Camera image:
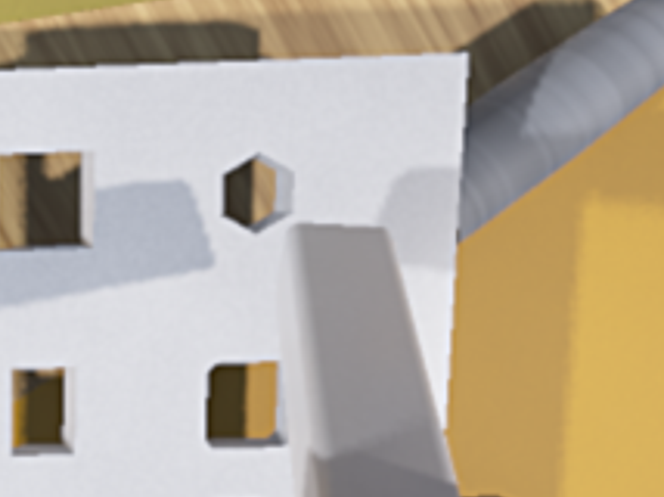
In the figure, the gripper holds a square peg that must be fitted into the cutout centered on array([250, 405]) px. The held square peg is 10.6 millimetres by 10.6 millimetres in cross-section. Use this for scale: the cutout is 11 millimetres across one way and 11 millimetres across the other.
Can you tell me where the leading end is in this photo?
(332, 267)
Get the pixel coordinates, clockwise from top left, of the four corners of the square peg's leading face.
(286, 221), (395, 227), (376, 313), (272, 305)
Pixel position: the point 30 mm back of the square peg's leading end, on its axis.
(359, 424)
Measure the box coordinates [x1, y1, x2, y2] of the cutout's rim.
[203, 359, 296, 450]
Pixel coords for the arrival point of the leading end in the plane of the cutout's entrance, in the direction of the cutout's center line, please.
(272, 255)
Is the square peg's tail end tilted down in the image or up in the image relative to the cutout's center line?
down
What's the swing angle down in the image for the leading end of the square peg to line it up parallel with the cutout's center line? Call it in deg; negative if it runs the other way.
28
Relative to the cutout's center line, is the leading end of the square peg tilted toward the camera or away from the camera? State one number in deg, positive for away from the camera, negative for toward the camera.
10
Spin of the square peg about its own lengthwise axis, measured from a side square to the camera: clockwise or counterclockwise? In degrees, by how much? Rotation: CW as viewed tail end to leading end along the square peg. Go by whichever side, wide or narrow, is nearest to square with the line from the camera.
clockwise, 17 degrees
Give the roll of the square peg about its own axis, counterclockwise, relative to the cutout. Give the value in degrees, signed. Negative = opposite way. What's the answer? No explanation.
-1
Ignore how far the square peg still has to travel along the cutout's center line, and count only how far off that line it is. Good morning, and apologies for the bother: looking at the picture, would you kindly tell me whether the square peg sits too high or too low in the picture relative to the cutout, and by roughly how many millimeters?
Too high, by 18.0 mm
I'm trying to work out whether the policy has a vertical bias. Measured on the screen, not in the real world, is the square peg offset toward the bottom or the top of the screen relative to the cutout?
Top
